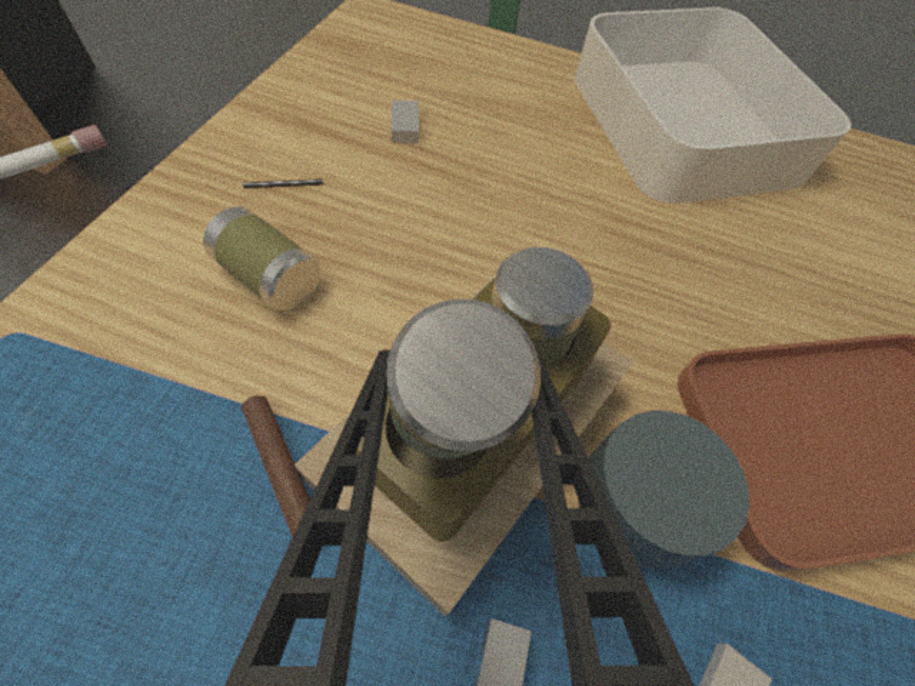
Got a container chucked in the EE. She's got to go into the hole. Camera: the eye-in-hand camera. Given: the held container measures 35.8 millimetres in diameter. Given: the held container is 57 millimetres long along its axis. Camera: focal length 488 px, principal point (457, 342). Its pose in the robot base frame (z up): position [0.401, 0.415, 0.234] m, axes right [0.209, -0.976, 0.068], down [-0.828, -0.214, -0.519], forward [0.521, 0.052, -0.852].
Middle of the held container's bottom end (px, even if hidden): (443, 404)
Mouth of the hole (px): (439, 425)
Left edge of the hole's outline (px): (385, 419)
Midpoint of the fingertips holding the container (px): (458, 354)
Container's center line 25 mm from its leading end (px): (451, 393)
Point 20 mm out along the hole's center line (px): (441, 402)
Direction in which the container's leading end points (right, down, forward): [-0.12, 0.26, 0.96]
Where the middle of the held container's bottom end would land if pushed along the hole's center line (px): (441, 420)
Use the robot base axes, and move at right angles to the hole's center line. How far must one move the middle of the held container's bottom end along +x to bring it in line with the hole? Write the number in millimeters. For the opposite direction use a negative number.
-2.0
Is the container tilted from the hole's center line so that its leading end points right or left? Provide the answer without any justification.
Left
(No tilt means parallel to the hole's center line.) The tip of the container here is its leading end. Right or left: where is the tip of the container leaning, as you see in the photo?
left
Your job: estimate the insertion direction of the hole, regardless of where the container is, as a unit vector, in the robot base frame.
[0.00, 0.00, -1.00]
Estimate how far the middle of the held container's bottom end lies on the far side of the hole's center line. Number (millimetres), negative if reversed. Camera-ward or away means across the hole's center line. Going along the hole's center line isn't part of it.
+1.9
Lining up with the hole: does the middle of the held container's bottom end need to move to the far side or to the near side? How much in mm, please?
1.9 mm to the near side
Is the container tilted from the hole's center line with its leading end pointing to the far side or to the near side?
Far side
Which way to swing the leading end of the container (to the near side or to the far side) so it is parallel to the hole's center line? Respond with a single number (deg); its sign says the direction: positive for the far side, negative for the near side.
-16
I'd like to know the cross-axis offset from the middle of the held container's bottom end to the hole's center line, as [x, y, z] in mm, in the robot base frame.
[-2.0, 0.6, 0.0]
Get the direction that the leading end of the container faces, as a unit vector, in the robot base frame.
[0.26, 0.11, -0.96]
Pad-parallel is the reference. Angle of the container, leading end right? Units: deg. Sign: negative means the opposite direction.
-7
